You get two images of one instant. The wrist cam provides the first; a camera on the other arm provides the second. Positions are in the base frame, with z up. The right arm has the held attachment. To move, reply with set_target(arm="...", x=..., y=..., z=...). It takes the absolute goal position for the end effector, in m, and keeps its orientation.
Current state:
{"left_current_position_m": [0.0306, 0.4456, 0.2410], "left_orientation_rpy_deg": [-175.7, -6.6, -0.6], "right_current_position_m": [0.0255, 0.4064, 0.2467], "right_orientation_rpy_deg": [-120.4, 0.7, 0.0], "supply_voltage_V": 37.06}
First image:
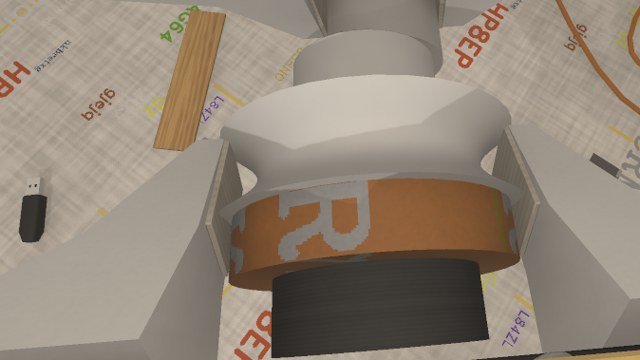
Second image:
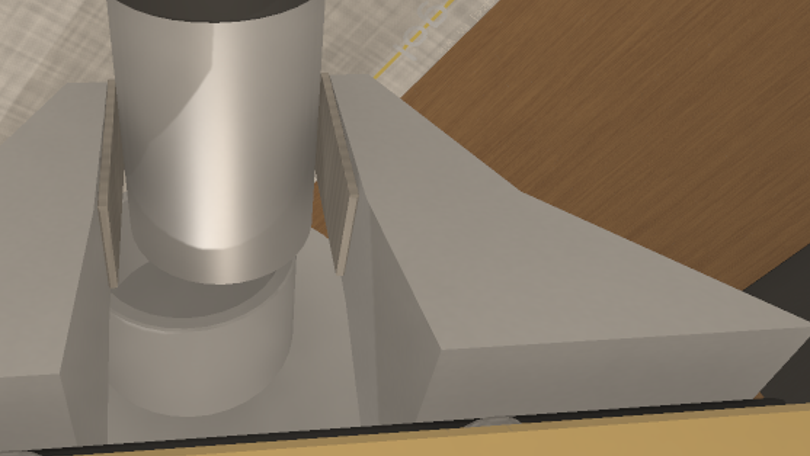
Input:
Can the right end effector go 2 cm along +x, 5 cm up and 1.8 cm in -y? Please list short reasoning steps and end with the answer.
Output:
Now at [0.0255, 0.4064, 0.2467]
Move by [0.0200, -0.0180, 0.0500]
x: 0.0255 + 0.0200 = 0.0455
y: 0.4064 - 0.0180 = 0.3884
z: 0.2467 + 0.0500 = 0.2967
So: set_target(arm="right", x=0.0455, y=0.3884, z=0.2967)
